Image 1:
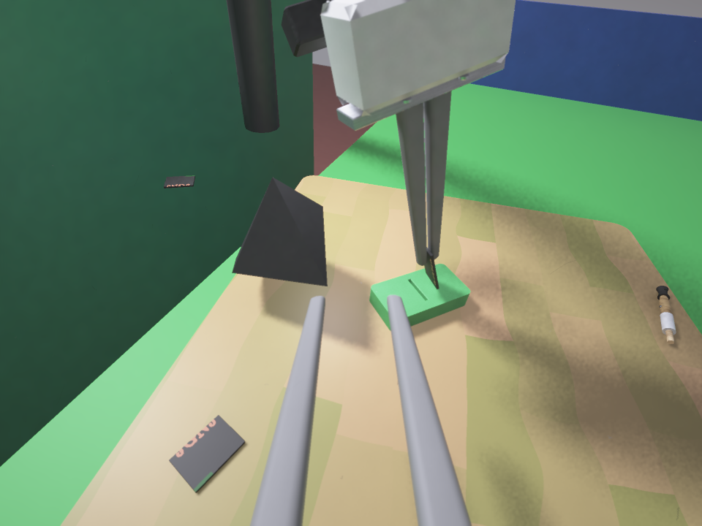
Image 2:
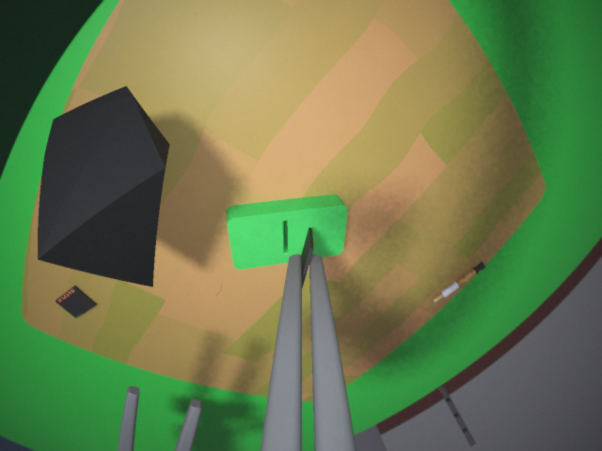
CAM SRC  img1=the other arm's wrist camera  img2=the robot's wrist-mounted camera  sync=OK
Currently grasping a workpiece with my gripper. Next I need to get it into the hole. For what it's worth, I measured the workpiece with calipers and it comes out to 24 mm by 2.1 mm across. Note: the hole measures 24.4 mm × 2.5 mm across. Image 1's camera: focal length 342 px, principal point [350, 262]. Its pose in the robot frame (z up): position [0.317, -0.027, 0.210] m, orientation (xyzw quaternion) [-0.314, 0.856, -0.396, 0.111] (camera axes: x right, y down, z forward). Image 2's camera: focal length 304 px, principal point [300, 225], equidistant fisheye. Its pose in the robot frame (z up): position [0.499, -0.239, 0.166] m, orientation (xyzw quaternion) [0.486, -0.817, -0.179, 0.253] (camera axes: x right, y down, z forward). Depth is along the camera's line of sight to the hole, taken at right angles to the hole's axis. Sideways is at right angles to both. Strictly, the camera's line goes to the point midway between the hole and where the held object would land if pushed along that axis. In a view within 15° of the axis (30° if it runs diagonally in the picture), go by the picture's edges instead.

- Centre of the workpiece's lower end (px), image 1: [432, 280]
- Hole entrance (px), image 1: [418, 289]
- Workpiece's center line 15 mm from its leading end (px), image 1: [429, 265]
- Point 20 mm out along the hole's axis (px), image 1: [422, 271]
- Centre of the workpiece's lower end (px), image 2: [305, 245]
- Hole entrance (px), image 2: [286, 237]
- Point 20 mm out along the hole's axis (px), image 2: [293, 257]
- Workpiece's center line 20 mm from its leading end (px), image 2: [305, 259]
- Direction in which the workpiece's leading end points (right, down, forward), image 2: [0.01, -0.32, 0.95]
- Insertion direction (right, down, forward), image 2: [-0.24, -0.54, 0.81]
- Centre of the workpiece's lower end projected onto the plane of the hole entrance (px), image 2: [302, 238]
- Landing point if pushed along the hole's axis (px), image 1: [430, 287]

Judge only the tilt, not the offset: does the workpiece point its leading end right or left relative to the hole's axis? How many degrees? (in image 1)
21° right

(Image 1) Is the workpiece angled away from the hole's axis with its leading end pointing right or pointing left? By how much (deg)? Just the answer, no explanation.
21° right

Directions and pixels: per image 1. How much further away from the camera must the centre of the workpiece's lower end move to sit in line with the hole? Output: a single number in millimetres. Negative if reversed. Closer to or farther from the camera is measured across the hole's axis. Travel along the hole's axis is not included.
-6

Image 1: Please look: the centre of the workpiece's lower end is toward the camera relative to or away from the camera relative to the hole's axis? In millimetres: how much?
6 mm away

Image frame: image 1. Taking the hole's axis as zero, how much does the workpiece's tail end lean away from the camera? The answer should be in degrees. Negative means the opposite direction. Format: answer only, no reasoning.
0

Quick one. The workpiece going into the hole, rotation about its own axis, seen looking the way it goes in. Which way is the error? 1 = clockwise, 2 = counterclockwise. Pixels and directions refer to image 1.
1

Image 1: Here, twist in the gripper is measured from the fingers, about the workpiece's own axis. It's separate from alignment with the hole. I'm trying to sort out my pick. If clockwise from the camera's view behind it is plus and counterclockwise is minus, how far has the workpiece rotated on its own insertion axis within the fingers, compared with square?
15°

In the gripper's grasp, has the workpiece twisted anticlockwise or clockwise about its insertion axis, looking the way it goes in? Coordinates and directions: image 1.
Clockwise

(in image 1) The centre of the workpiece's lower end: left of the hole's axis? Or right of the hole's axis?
Right

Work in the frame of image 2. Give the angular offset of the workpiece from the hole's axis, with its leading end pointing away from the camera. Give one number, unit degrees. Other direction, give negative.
19

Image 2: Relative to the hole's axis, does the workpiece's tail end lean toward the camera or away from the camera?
Toward
